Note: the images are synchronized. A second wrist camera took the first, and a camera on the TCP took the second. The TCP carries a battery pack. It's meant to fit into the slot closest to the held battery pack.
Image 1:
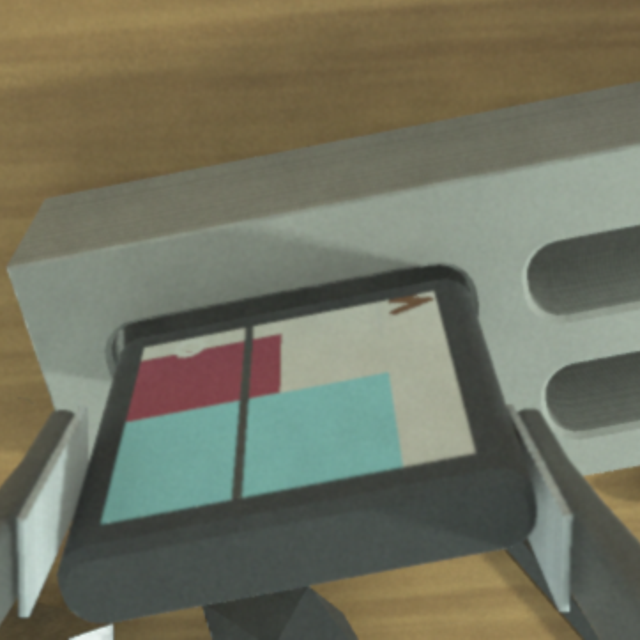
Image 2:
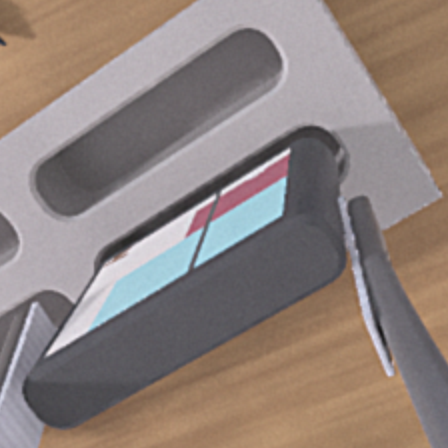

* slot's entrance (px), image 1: (291, 332)
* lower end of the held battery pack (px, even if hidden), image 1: (296, 336)
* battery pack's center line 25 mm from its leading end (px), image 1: (296, 422)
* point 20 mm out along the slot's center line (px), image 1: (290, 398)
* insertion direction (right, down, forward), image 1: [-0.03, -0.33, 0.94]
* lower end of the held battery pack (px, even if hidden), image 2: (213, 223)
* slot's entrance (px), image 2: (217, 218)
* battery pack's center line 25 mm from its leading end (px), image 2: (198, 266)
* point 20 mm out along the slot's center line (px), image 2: (206, 250)
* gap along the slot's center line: 2 mm
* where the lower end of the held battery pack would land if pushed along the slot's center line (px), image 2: (214, 220)
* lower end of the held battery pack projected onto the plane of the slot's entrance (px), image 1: (296, 331)
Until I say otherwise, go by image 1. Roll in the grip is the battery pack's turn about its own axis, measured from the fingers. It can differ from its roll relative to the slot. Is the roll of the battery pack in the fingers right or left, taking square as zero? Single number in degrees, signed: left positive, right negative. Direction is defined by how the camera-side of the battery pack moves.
12
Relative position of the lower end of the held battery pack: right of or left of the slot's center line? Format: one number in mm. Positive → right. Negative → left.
1
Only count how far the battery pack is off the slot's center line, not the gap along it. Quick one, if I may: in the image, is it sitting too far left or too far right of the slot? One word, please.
right
